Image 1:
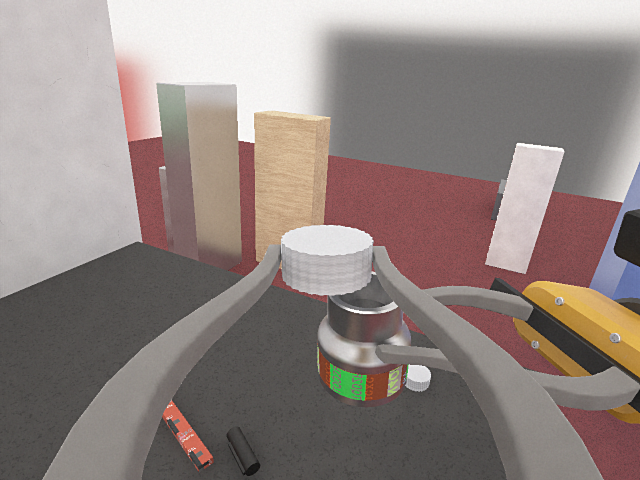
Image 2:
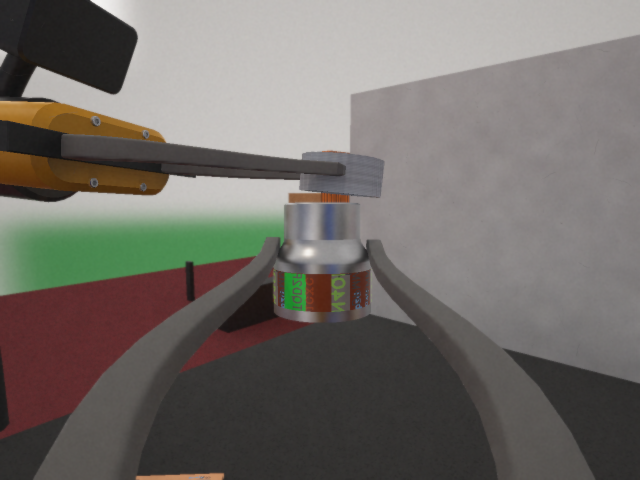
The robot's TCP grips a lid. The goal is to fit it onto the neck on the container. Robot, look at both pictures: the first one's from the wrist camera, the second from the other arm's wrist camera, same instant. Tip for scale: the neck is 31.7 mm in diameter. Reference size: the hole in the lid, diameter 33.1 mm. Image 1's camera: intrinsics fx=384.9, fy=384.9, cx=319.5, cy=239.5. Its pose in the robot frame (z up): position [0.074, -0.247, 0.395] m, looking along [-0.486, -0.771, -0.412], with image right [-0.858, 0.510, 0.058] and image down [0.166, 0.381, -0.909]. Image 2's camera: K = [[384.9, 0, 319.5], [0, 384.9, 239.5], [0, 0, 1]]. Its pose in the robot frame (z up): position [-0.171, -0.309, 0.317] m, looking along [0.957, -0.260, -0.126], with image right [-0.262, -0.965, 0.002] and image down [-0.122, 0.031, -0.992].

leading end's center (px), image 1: (326, 274)
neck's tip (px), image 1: (366, 289)
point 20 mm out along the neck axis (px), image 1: (368, 246)
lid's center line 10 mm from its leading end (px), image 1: (326, 252)
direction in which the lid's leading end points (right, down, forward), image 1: [-0.01, 0.94, 0.33]
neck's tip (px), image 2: (322, 203)
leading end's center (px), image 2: (339, 193)
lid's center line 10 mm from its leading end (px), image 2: (341, 171)
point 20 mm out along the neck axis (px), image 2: (322, 155)
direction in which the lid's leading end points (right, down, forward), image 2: [-0.10, 0.99, 0.10]
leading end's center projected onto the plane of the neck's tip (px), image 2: (339, 204)
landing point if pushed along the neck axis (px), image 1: (326, 285)

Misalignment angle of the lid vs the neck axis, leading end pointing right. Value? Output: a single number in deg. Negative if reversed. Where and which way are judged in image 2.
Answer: -6

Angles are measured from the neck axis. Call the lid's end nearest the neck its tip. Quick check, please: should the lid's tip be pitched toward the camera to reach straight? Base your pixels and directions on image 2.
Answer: Yes

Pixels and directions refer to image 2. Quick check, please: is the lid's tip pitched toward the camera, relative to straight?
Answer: No

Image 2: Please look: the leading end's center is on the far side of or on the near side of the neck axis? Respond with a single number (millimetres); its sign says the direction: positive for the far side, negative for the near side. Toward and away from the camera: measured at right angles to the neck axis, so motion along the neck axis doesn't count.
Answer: +15
